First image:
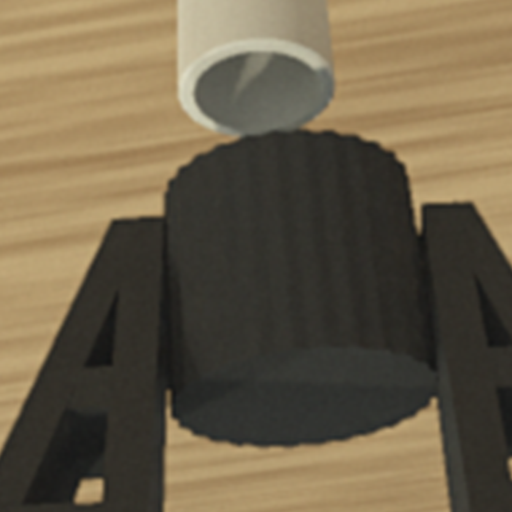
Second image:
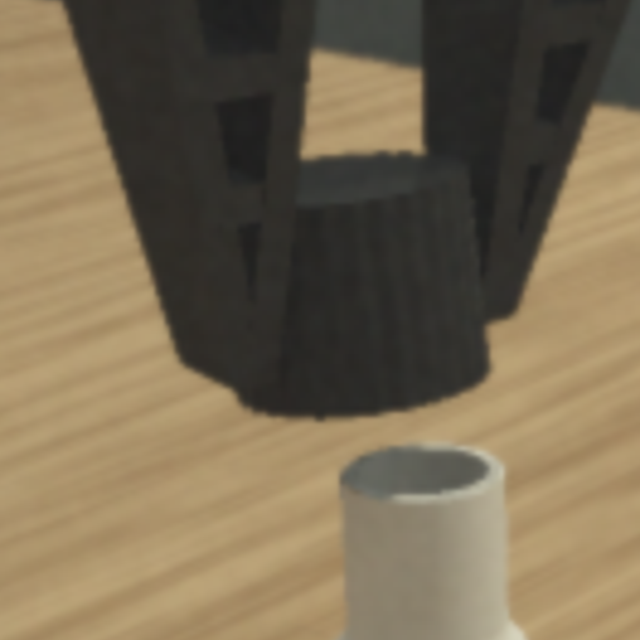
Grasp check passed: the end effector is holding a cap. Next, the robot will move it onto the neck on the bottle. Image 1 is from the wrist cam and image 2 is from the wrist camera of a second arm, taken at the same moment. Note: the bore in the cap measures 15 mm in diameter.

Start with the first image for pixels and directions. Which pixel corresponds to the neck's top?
(257,92)
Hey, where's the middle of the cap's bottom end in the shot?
(286,192)
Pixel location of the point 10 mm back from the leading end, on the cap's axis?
(297,305)
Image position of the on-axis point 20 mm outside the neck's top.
(269,303)
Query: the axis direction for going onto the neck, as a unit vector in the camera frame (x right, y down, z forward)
[-0.07, -0.69, 0.72]
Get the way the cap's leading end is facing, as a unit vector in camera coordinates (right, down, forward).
[-0.09, -0.76, 0.64]
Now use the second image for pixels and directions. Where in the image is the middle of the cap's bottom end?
(365,383)
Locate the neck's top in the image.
(422,470)
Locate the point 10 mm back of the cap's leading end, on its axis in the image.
(350,267)
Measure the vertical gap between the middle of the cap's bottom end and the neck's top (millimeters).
7
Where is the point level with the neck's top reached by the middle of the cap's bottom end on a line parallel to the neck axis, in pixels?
(369,463)
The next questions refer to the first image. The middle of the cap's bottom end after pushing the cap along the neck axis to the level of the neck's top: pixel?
(281,122)
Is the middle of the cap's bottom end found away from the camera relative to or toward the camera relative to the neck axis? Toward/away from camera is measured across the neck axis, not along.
away
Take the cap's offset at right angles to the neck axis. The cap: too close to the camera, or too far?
Too far
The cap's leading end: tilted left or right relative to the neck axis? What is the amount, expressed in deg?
1° left
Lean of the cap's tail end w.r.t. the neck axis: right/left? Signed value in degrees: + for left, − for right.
-1
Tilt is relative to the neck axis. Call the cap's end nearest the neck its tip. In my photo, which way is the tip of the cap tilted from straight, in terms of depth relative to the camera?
Toward the camera
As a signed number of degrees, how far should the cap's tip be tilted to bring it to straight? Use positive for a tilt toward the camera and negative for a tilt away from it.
-6°
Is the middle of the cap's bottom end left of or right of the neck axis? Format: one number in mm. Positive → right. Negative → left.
2
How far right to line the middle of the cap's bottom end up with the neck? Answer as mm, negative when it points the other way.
-2
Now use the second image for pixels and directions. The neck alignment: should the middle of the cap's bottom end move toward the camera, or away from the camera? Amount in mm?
2 mm toward
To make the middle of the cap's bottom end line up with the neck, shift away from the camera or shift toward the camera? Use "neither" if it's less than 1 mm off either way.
toward
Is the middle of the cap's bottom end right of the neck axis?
no
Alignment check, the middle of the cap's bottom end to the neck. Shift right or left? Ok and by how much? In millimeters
4 mm right
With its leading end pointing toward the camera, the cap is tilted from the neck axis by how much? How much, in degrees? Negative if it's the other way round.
4
